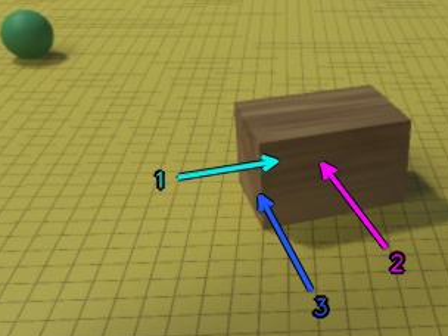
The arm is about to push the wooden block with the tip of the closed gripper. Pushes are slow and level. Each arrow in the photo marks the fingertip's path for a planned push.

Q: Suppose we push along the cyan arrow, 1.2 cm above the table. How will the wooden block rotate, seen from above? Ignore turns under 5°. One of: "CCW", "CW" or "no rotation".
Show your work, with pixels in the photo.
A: The push goes from (179, 176) to (275, 161).
In the photo, it goes mostly right.
The center of mass is at (320, 152). Projected to the push's height, it's at (320, 167).
The push's line passes above the center of mass.
Pushing right, above the center of mass, turns it clockwise.
Answer: CW
